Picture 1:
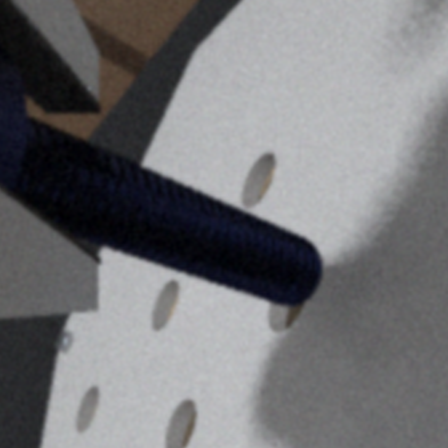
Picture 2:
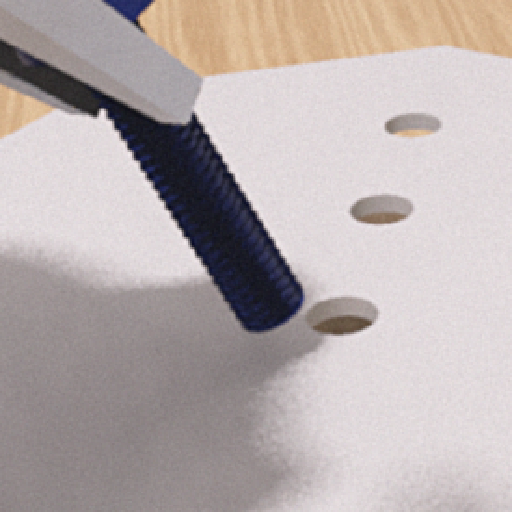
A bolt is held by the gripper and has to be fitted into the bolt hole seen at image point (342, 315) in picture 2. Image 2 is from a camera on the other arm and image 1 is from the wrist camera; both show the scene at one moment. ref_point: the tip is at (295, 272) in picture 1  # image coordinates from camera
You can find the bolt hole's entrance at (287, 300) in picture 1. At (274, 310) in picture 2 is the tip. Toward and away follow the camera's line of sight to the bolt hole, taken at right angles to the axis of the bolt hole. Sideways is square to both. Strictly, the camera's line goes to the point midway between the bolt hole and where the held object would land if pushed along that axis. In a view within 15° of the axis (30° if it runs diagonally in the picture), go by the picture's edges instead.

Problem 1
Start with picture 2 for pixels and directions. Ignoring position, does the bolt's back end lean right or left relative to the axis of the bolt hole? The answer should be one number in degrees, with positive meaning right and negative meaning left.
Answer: -22.1

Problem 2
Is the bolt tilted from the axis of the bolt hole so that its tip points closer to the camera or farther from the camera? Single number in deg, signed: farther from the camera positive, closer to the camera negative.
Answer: 1.2
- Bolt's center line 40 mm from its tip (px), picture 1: (89, 193)
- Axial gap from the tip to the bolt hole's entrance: 7.3 mm
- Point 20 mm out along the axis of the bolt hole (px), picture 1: (187, 252)
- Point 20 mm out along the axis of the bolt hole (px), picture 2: (333, 212)
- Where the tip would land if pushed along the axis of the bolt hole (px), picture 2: (278, 347)

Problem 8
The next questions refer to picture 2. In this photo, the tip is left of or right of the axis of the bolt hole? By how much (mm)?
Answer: Left, 11.0 mm

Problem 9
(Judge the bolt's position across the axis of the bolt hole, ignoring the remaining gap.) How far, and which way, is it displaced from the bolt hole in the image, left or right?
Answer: 11.0 mm left
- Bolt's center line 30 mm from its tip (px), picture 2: (183, 165)

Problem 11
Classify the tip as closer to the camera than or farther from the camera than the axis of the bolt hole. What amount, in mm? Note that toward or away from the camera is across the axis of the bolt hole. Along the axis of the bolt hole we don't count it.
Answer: Closer, 8.0 mm

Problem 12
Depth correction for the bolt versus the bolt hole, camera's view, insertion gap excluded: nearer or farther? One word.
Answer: farther
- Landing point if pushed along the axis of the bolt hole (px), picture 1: (331, 290)

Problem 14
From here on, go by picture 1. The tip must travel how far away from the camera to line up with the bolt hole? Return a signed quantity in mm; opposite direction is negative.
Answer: 12.7

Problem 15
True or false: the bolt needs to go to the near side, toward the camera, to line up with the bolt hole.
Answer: False
